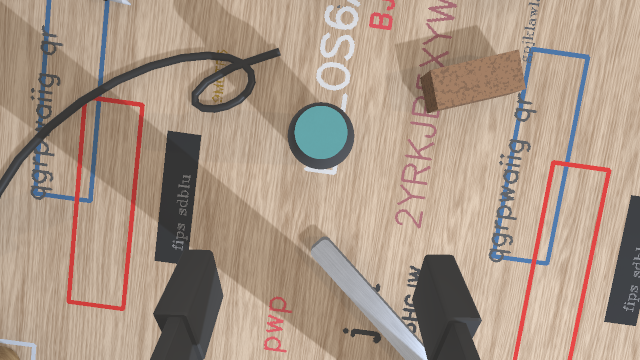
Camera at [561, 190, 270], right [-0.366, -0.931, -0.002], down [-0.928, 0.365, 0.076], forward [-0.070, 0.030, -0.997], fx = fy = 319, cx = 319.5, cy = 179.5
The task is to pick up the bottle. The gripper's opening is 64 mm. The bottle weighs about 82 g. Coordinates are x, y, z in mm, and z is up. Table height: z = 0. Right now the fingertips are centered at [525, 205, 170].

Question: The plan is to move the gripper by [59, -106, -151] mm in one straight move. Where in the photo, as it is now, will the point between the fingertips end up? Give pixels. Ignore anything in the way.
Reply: [419, 83]

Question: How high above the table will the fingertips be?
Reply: 19 mm

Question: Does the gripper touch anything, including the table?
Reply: Yes.
